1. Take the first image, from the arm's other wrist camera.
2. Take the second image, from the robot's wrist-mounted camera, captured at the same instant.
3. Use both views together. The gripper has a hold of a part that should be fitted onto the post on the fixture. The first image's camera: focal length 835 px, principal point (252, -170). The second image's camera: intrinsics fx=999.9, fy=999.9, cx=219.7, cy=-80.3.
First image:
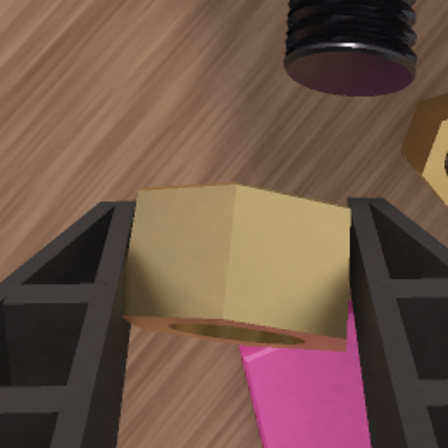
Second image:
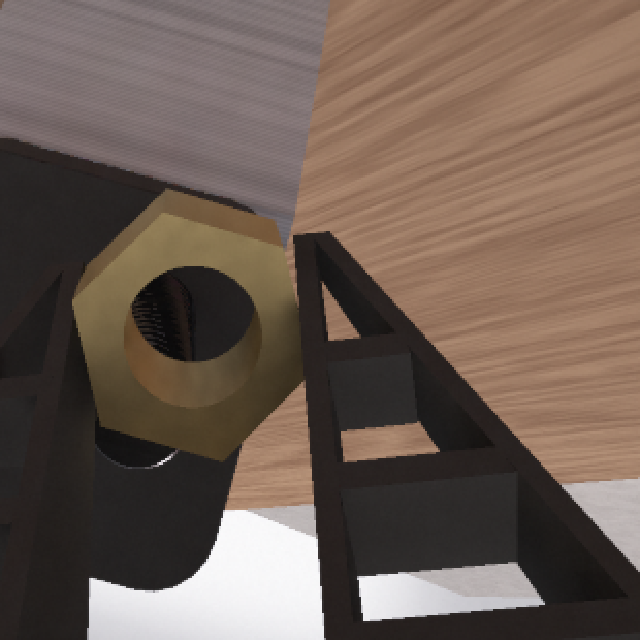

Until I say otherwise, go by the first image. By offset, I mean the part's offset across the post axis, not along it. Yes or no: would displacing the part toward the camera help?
Yes
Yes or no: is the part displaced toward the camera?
No
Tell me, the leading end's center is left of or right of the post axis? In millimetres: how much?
8.4 mm left
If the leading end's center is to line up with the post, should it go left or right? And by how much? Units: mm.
8.4 mm right
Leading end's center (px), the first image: (248, 210)
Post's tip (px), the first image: (349, 75)
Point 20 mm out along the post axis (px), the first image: (341, 341)
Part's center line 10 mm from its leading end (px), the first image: (237, 331)
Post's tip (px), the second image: (138, 415)
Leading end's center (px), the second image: (193, 298)
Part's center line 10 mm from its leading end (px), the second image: (192, 335)
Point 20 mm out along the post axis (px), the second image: (125, 516)
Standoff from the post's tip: 9.0 mm
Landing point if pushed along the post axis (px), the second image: (193, 271)
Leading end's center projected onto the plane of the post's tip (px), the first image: (257, 115)
